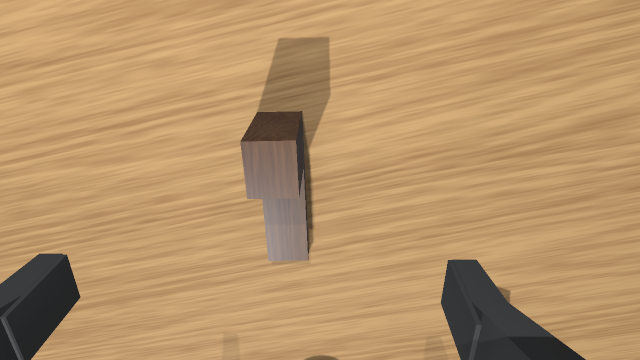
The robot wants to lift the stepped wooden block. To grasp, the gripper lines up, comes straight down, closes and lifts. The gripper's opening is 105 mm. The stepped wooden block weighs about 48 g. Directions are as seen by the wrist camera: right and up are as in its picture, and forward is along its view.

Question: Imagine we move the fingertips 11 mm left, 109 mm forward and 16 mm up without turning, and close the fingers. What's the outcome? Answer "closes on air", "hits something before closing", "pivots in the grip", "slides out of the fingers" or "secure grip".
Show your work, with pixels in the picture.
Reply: Open fingertips: [173, 200] and [363, 203]
Their height above the table: 58 mm
Way in: clear.
Between the pads: nothing. They close 3 mm short of it.
Answer: closes on air
